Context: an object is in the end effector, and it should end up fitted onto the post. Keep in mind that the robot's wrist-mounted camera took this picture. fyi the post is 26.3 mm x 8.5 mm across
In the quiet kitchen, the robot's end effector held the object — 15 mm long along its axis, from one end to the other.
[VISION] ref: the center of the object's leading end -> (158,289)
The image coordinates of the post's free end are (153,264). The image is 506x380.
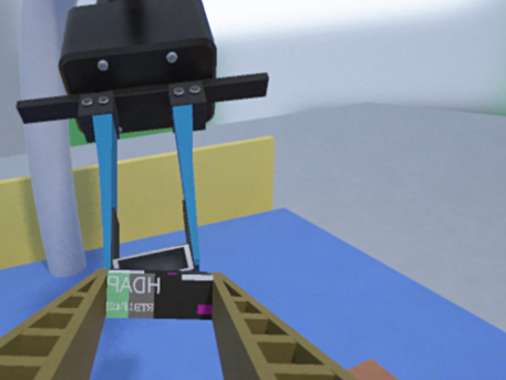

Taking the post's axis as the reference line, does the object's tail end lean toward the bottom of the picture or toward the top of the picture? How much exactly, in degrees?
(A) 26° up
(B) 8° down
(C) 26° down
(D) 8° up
B

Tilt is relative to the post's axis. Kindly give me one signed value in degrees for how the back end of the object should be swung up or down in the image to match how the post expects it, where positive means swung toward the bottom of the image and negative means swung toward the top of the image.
-8°

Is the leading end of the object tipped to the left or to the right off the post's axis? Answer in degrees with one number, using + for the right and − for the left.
-2

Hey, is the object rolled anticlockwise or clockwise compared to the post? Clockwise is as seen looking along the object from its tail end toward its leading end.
clockwise

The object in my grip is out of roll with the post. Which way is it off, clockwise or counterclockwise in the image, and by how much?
Clockwise, by 14°.

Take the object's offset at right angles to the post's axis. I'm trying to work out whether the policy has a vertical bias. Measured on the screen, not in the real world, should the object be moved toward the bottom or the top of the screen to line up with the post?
Top

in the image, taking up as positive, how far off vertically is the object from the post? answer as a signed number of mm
-8 mm

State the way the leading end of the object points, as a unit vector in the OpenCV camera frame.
[-0.04, 0.06, 1.00]

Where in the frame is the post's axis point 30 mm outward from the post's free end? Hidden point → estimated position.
(151,255)

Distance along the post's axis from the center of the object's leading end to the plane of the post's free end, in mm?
Can't tell exactly from nearly end-on: roughly 0 to 7 mm. A look from the side would help.

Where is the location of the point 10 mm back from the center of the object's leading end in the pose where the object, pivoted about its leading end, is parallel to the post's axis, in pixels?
(158,289)

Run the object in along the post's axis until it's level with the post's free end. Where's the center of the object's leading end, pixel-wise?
(158,289)
